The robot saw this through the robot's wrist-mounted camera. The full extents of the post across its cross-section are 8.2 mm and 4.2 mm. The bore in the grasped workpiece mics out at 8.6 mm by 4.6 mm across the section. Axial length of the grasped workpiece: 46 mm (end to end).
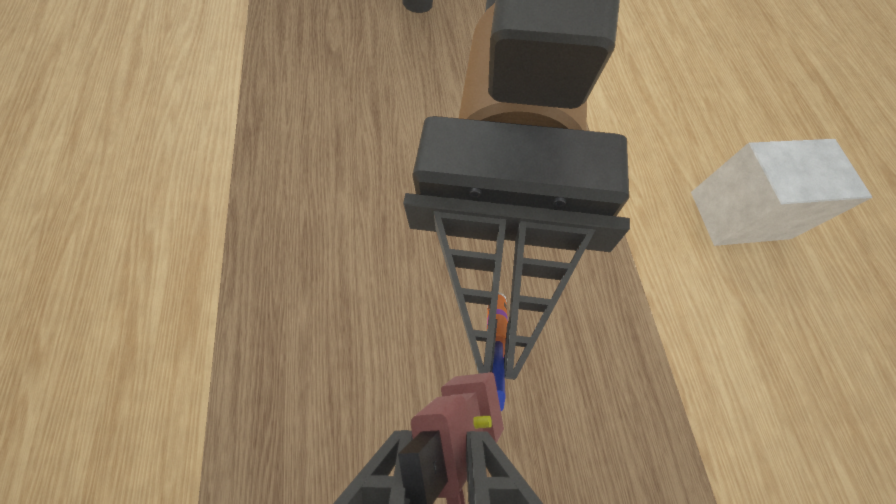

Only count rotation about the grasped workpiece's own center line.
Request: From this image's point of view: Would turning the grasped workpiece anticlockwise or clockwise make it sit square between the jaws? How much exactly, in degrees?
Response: 12° clockwise
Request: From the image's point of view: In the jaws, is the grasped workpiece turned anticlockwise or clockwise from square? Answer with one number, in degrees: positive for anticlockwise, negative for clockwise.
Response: 12
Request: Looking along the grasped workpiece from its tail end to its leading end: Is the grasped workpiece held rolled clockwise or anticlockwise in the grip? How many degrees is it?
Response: 12° anticlockwise
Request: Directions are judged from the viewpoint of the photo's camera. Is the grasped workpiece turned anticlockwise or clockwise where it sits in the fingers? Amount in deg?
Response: 12° anticlockwise
